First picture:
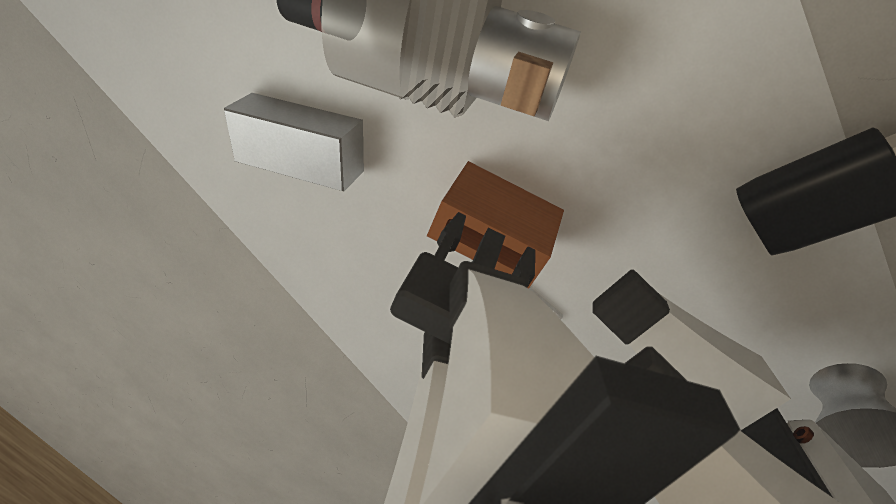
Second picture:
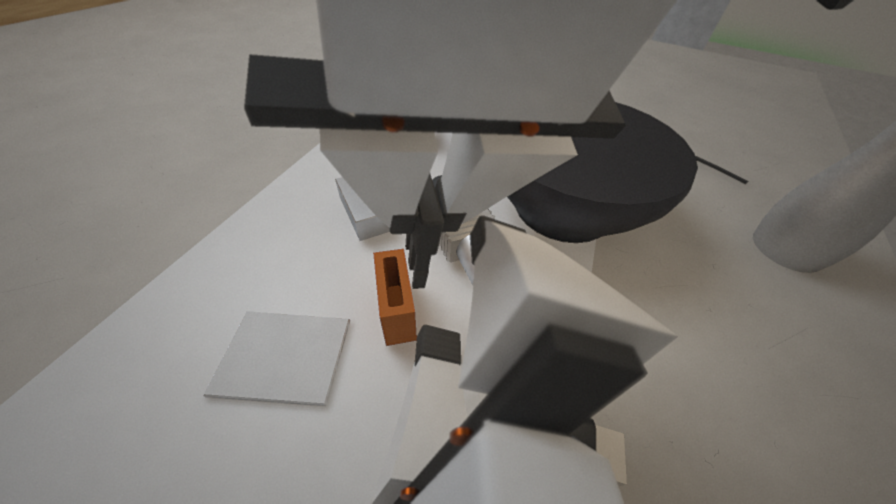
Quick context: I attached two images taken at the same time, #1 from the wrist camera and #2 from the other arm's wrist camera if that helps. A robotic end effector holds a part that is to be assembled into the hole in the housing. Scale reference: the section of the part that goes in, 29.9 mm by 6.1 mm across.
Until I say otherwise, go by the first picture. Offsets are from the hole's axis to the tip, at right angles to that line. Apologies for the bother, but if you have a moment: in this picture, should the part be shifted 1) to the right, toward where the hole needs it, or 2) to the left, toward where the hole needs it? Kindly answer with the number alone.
2

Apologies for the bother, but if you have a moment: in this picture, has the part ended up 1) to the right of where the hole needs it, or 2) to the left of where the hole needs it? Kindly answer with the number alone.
1

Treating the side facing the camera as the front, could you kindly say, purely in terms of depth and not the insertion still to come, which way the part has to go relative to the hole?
Toward the back

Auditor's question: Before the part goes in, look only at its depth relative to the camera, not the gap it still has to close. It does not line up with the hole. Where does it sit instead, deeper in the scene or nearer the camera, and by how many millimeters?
Nearer the camera, 11.5 mm

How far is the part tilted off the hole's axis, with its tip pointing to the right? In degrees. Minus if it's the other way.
-2

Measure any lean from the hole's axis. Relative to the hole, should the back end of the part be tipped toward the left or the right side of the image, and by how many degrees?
Toward the left side, 2 degrees

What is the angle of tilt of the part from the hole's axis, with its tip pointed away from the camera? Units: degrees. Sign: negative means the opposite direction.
7

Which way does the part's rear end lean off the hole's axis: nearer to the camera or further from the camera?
nearer
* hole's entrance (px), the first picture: x=486, y=246
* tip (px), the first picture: x=493, y=238
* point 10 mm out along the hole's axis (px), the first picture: x=478, y=263
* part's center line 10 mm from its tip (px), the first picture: x=486, y=254
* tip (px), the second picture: x=414, y=265
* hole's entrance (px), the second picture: x=392, y=280
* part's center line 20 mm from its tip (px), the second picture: x=418, y=238
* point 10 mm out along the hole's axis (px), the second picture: x=391, y=267
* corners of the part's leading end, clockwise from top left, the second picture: x=404, y=245, x=416, y=245, x=425, y=288, x=412, y=289
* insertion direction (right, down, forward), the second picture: [-0.04, 0.65, 0.76]
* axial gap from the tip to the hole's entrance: 9.2 mm
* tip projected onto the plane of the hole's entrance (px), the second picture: x=415, y=277
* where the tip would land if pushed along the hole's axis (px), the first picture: x=500, y=222
